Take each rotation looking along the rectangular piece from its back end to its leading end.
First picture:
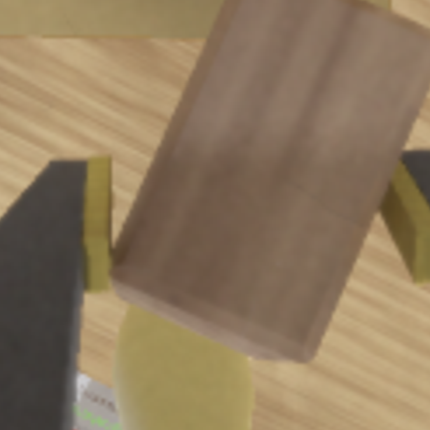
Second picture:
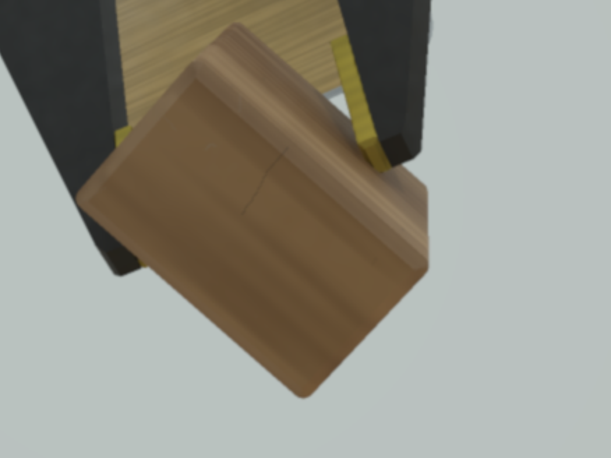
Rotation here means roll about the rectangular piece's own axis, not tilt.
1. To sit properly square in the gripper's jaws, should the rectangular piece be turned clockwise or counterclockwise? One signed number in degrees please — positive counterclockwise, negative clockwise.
26
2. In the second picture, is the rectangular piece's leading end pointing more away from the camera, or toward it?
toward
